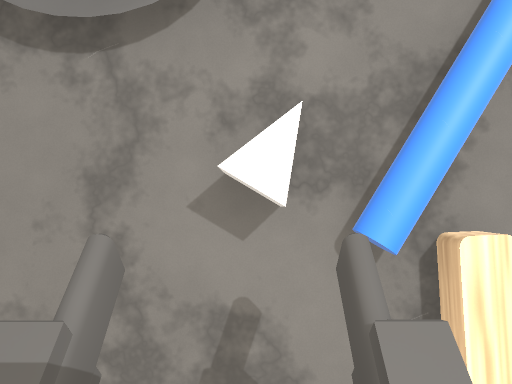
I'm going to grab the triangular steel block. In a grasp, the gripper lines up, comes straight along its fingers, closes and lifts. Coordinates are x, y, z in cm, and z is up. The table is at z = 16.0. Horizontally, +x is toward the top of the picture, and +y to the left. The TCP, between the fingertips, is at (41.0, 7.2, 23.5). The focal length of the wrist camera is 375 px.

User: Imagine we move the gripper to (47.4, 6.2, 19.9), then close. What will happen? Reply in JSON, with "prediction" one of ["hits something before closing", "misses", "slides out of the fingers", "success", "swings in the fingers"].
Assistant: {"prediction": "swings in the fingers"}

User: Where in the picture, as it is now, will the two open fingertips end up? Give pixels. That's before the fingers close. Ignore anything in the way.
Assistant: (171, 102) and (341, 102)
